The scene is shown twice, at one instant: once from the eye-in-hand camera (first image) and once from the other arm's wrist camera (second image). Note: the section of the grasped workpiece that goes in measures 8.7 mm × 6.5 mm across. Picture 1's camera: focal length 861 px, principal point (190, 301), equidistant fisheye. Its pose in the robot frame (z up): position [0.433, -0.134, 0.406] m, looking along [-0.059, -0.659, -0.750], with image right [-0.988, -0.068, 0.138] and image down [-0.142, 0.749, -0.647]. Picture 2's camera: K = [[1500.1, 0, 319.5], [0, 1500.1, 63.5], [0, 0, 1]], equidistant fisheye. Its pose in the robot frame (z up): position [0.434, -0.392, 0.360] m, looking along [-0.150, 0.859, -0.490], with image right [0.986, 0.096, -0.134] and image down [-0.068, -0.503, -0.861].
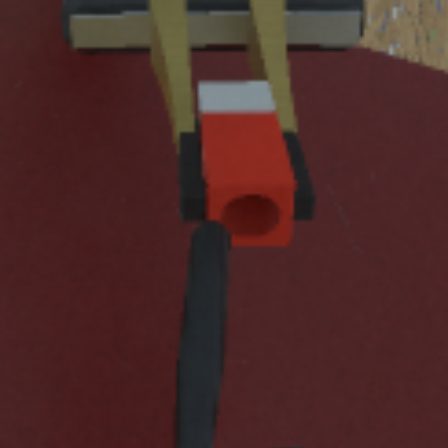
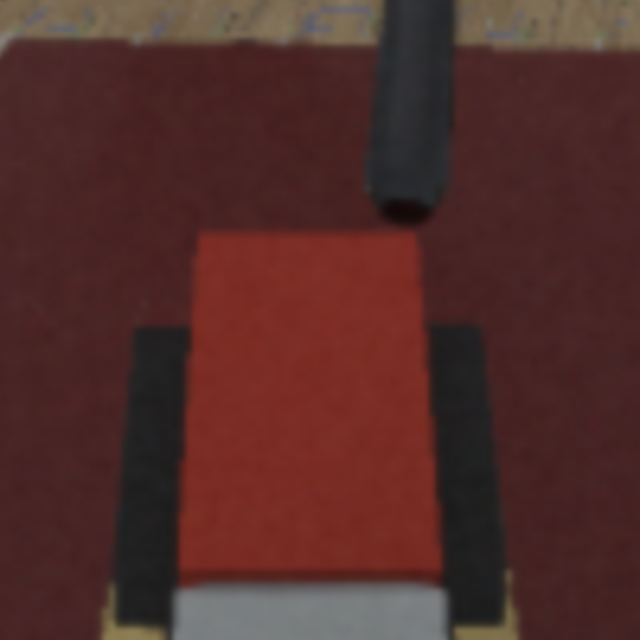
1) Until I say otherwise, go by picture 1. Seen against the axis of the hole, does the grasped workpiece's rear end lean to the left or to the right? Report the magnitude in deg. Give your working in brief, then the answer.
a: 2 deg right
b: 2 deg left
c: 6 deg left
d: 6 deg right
Leading end at (211, 227)
50 mm back along its center line: (198, 388)
If it were straight, that would be at (228, 388)
The difference has a component of 29.6 px to the left
At about 5.62 px/mm, that's 29.6 / 5.62 = 5.3 mm
Its rear end leans asin(5.3 / 50) = 6° that way, so its leading end points to the right
Answer: c

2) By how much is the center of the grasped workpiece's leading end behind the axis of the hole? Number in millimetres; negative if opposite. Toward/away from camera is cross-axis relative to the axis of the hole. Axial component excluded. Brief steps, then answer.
Picture 1: leading end at (211, 227), hole at (250, 216)
Picture 2: leading end at (404, 212), hole at (307, 294)
Let g be the gap along the axis, d the offset away from picture 1's camera, and s the offset to the right in picture 1
s ≈ -9.1 mm
In picture 1 it looks 0.9 mm out along the axis: 0.57 g + 0.82 d + 0.03 s = 0.9
In picture 2 it looks 8.0 mm out along the axis: 0.75 g - 0.66 d + 0.09 s = 8.0
Solving: g = 8.1 mm, d = -4.2 mm
Answer: -4.2

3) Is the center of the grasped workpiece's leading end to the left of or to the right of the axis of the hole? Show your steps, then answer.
Leading end at (211, 227), hole at (250, 216)
Gap along the axis ≈ 8.2 mm
Pushed straight in, it lands at (209, 207)
Its miss has a component of 39.3 px to the left
Scale that way ≈ 4.32 px/mm
Offset = 39.3 / 4.32 = 9.1 mm
Answer: Left
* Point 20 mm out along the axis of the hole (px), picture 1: (259, 268)
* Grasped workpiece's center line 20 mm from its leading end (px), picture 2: (414, 81)
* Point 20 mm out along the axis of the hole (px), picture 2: (306, 151)
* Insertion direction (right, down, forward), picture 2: [0.01, 0.64, -0.77]
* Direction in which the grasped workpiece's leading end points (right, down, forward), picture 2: [-0.09, 0.63, -0.77]
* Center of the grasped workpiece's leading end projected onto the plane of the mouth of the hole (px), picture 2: (409, 273)
